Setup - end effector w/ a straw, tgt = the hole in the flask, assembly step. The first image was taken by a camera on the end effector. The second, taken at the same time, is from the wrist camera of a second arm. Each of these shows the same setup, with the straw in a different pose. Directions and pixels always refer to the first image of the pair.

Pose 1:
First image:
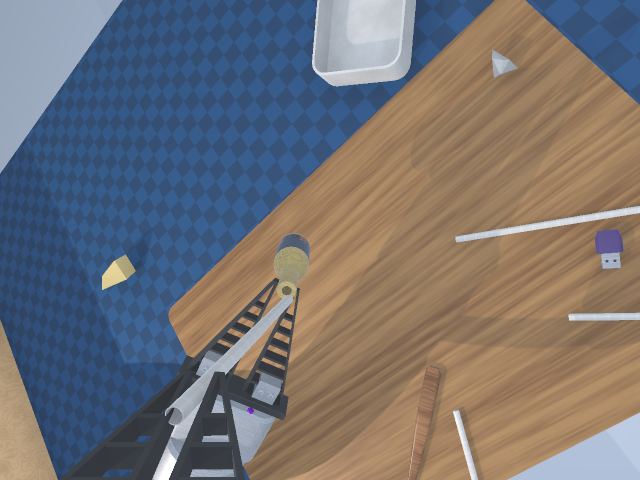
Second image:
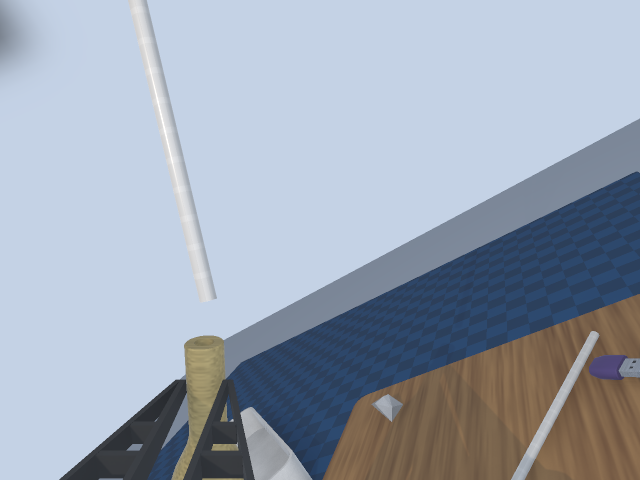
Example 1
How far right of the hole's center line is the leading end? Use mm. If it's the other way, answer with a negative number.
2
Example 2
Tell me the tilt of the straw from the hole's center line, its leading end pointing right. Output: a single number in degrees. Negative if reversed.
10
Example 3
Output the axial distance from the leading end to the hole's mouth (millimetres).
14 mm

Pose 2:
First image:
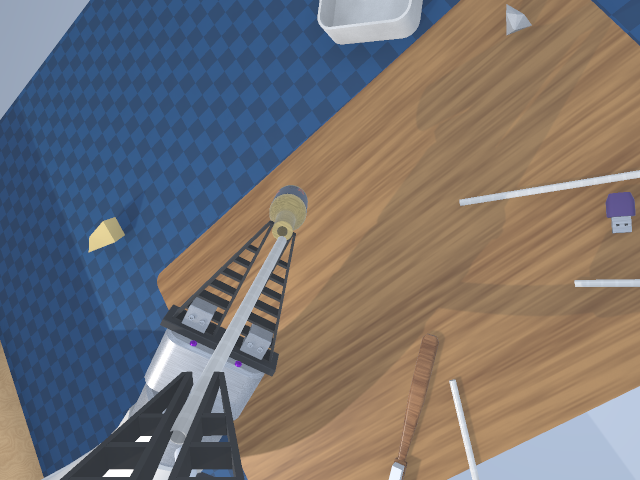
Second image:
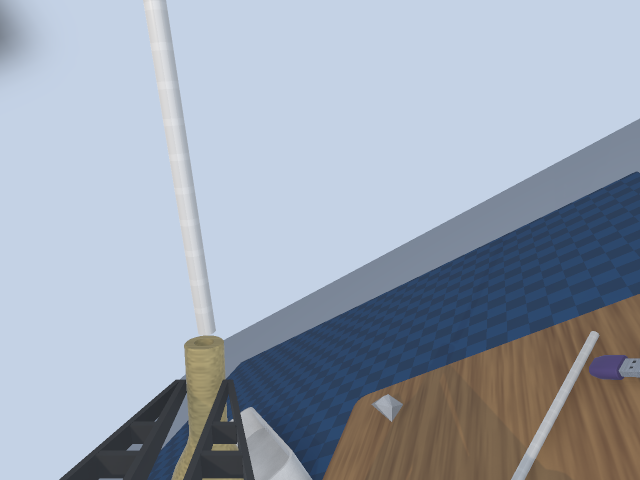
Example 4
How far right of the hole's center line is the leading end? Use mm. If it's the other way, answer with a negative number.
1
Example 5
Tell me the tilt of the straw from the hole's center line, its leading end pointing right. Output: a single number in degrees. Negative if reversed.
5
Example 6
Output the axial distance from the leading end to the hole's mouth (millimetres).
5 mm
